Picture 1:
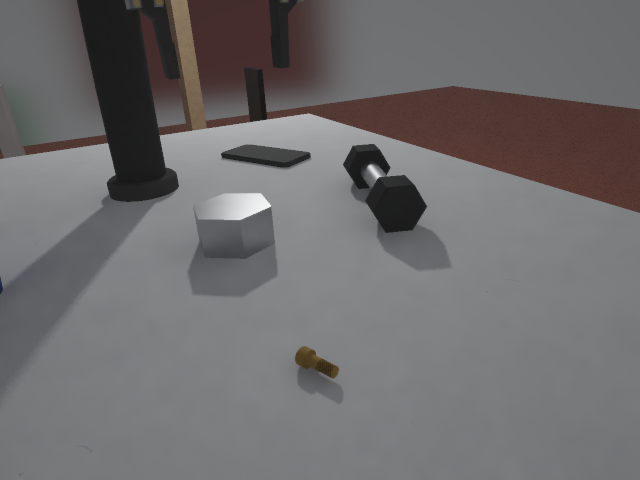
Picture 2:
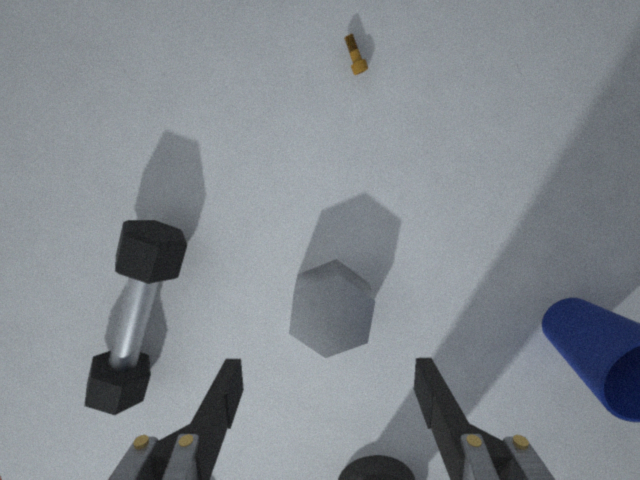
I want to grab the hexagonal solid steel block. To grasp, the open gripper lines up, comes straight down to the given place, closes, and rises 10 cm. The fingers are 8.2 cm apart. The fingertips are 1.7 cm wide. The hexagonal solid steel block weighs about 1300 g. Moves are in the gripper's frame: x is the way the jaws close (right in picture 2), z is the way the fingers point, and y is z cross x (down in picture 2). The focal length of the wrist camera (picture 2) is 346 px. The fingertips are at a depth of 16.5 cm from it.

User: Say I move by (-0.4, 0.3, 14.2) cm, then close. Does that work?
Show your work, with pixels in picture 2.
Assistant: Open fingertips: (275, 274) and (369, 273)
Their height above the table: 2.2 cm
Way in: clear.
The fingers overlap it by 1.8 cm from their tips.
They meet a corner or a slope.
That's too steep for friction to hold.
Answer: No
